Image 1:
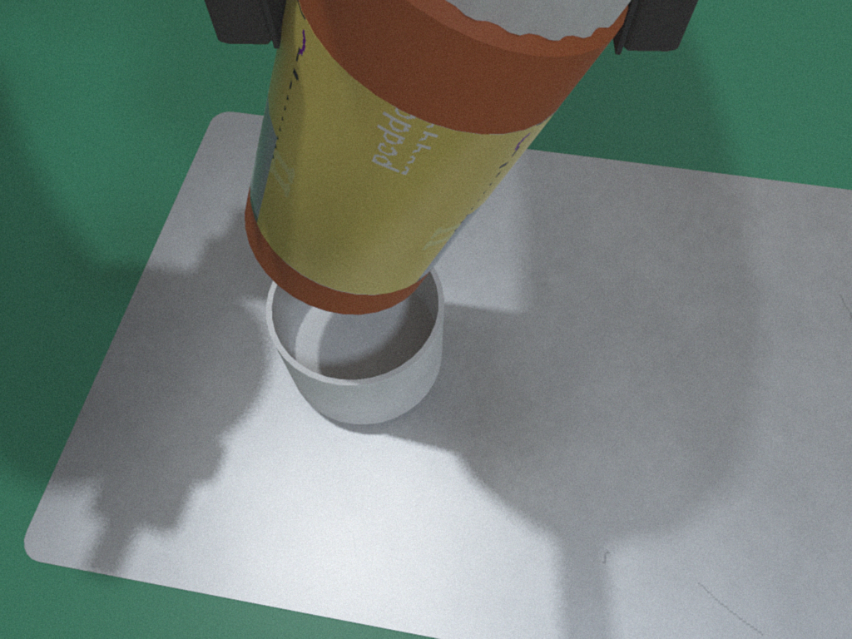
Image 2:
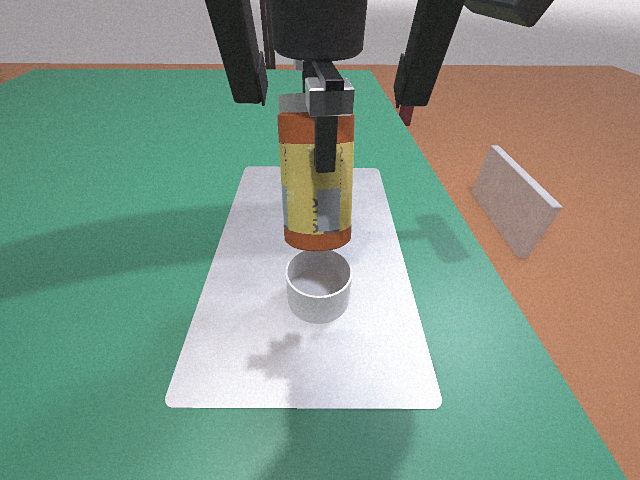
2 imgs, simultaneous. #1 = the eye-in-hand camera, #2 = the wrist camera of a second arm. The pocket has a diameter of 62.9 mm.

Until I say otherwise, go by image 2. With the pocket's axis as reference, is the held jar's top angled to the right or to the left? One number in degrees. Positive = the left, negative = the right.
+2
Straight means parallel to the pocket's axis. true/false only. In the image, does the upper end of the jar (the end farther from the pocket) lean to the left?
true
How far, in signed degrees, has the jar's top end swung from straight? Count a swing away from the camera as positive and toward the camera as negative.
+21°
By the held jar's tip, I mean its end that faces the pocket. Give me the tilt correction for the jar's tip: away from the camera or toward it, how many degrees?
Away from the camera, 21°
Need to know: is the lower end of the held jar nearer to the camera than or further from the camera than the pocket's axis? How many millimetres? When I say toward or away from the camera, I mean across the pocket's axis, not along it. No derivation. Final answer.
Nearer, 0.3 mm
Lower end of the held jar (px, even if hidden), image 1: (341, 231)
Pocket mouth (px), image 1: (355, 302)
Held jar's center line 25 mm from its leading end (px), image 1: (363, 185)
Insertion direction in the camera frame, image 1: [0.00, 0.46, 0.89]
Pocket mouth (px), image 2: (318, 270)
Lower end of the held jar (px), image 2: (317, 238)
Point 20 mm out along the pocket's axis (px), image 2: (319, 256)
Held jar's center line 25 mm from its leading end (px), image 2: (317, 212)
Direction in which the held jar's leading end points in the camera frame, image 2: [0.01, 0.93, 0.37]
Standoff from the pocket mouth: 43.1 mm
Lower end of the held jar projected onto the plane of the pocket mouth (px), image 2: (317, 270)
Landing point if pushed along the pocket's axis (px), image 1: (355, 298)
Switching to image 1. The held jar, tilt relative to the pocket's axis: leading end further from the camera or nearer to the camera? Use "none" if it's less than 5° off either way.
Further
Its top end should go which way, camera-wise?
Away from the camera.
